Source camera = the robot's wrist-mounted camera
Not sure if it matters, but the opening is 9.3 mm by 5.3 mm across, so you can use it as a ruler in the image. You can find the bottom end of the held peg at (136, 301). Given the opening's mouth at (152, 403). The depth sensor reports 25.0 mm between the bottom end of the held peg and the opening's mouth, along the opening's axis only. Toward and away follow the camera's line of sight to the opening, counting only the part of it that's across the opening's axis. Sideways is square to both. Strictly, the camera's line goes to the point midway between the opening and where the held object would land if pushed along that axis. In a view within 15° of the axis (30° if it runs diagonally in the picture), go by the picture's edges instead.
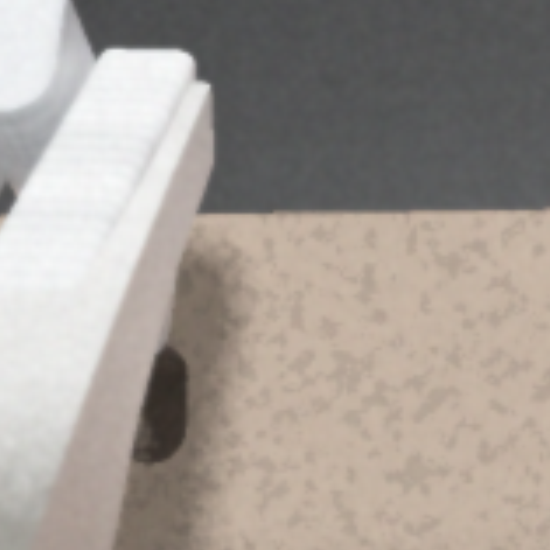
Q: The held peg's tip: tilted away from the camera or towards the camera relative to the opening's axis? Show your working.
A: Tip at (136, 301)
30 mm back along its center line: (39, 93)
If it were straight, that would be at (50, 144)
The difference has a component of 50.5 px away from the camera
At about 17.3 px/mm, that's 50.5 / 17.3 = 2.9 mm
Its back end leans asin(2.9 / 30) = 6° that way, so its tip points towards the camera
Final answer: towards
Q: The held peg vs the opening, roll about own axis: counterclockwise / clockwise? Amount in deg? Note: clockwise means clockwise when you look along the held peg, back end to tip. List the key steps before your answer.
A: Across its tip, its midline runs from (98, 299) to (174, 302)
Matched to the opening, that would run from (98, 301) to (174, 300)
So it's rolled about 3° clockwise
Final answer: clockwise, 3°
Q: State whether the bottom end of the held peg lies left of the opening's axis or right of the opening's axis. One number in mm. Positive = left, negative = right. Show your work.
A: Tip at (136, 301), opening at (152, 403)
Gap along the axis ≈ 25.0 mm
Pushed straight in, it lands at (186, 392)
Its miss has a component of 34.9 px right
Scale that way ≈ 13.47 px/mm
Offset = 34.9 / 13.47 = 2.6 mm
Final answer: -2.6
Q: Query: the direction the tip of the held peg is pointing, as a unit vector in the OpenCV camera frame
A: [0.00, 0.44, 0.90]
